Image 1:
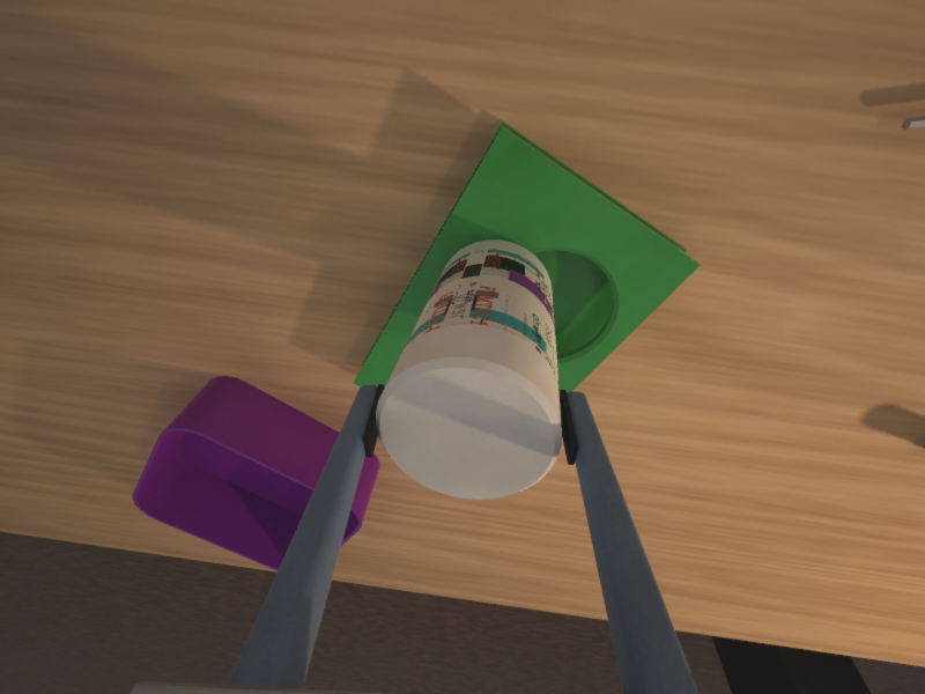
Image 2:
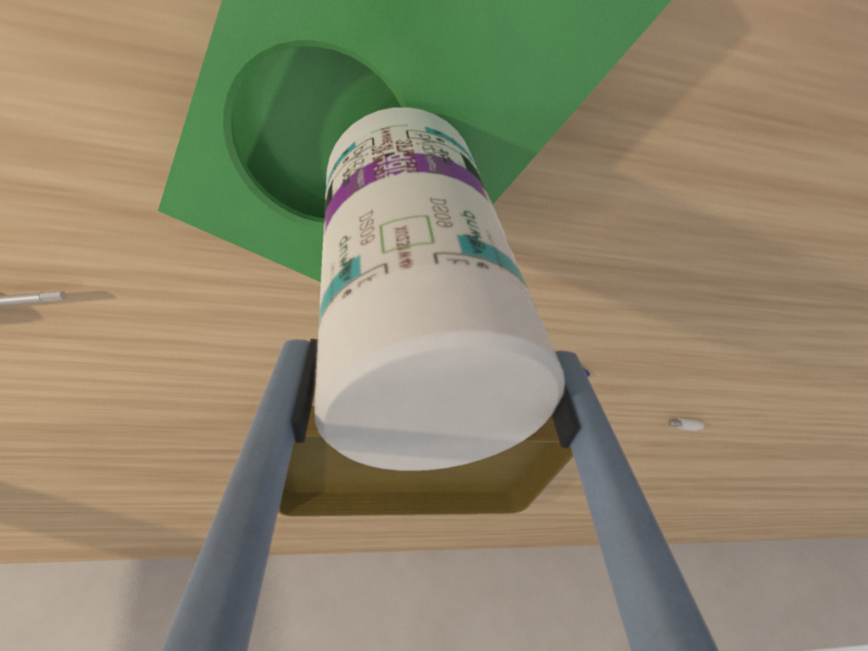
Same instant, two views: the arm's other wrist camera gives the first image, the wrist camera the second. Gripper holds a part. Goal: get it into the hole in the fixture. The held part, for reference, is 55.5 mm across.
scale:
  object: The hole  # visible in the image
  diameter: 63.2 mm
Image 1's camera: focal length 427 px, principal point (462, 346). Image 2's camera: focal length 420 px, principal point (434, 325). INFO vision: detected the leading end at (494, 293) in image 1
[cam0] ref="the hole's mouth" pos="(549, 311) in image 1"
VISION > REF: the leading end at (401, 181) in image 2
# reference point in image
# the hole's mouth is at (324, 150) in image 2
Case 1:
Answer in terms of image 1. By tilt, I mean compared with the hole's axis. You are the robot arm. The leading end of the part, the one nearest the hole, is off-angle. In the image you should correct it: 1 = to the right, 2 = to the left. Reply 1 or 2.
2

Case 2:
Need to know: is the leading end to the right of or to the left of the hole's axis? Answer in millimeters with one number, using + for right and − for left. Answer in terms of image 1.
-26.8

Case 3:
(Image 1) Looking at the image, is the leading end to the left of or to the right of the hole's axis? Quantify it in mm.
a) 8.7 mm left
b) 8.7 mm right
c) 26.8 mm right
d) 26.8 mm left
d

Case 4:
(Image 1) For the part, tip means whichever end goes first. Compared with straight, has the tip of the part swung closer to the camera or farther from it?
farther

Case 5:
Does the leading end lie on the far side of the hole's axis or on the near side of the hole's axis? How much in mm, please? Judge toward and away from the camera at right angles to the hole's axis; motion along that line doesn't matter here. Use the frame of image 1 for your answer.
Near side, 13.2 mm

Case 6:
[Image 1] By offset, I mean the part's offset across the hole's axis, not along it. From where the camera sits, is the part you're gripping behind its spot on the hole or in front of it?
In front

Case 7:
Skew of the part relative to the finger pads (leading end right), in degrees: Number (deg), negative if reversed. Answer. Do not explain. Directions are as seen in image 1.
6

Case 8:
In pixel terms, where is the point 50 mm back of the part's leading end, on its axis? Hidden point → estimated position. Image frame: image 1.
(484, 346)

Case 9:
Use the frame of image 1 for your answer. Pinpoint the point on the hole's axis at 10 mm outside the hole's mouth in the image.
(551, 321)

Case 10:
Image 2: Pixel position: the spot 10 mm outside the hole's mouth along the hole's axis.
(321, 162)

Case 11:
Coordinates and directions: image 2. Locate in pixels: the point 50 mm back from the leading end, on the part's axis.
(416, 266)

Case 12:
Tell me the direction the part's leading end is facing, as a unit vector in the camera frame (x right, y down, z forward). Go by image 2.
[-0.14, -0.74, 0.66]

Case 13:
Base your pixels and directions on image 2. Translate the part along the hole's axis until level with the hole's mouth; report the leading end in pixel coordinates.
(401, 179)

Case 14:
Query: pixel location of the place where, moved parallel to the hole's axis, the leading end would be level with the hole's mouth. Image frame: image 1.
(494, 291)
